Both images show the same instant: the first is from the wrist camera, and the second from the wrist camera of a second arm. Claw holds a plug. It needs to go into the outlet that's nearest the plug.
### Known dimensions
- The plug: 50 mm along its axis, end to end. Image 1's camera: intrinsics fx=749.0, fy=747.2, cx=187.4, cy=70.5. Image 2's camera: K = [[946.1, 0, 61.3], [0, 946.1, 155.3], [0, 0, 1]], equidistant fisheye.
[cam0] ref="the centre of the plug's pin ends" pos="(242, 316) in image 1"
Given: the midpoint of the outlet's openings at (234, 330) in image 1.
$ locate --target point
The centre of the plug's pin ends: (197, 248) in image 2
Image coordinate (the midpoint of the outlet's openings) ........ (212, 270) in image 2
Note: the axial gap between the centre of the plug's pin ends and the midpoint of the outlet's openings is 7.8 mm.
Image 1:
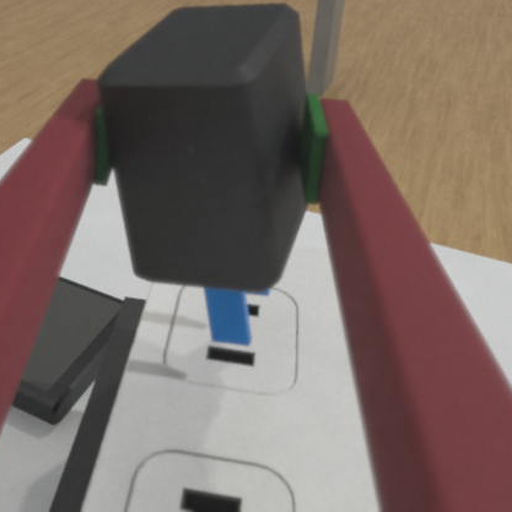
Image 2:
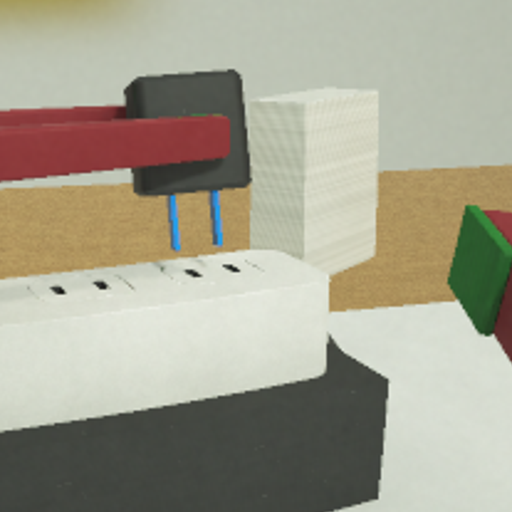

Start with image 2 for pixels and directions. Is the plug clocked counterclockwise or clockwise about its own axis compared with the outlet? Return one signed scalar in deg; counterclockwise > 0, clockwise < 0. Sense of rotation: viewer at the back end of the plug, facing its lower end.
-11.0
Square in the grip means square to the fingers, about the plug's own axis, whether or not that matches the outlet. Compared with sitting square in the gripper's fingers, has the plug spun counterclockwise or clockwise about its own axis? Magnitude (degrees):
Clockwise, 15.9 deg
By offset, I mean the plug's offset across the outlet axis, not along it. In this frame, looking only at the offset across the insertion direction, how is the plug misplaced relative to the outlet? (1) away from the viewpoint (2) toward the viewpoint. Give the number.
2
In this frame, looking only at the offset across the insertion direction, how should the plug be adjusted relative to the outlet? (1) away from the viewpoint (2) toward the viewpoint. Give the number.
1
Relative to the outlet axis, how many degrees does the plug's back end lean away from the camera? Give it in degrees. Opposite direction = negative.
10.6
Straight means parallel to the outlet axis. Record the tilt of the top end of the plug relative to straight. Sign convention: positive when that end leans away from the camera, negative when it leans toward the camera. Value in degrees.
10.6°
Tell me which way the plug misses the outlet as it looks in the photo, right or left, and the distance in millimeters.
Left, 4.5 millimeters
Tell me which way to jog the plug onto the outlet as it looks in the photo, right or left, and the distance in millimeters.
Right, 4.5 millimeters
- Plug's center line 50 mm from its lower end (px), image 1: (203, 34)
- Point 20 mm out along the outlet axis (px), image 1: (244, 235)
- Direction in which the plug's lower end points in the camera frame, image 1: [0.14, 0.93, 0.34]
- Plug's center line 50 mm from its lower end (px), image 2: (180, 77)
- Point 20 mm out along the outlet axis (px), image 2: (212, 204)
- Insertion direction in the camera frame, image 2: [0.04, 0.99, 0.16]
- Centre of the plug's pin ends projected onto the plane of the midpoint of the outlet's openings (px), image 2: (197, 274)
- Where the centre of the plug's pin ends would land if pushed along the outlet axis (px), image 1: (238, 353)
